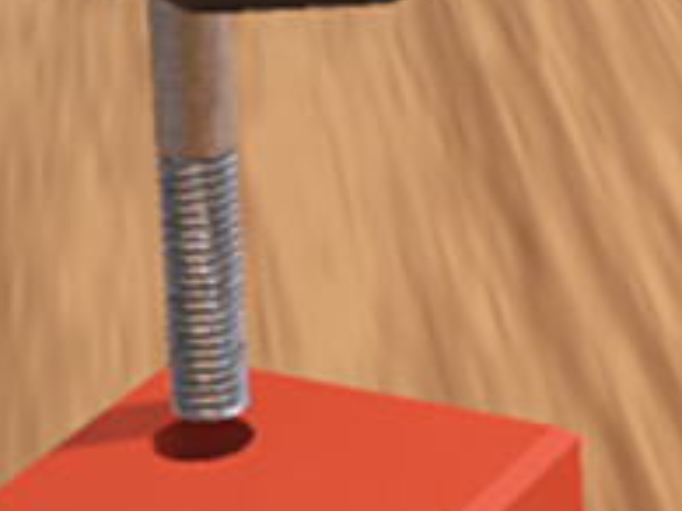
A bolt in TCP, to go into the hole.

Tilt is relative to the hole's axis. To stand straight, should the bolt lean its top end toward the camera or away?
toward

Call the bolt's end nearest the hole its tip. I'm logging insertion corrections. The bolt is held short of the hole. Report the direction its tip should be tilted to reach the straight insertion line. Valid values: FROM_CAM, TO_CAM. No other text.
FROM_CAM

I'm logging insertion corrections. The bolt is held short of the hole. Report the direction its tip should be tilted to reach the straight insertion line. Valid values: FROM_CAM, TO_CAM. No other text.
FROM_CAM

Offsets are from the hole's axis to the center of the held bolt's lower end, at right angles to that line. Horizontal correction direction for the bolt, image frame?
left

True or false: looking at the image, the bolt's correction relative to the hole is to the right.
False

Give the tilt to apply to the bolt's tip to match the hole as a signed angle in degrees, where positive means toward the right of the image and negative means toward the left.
+2°

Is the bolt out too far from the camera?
Yes
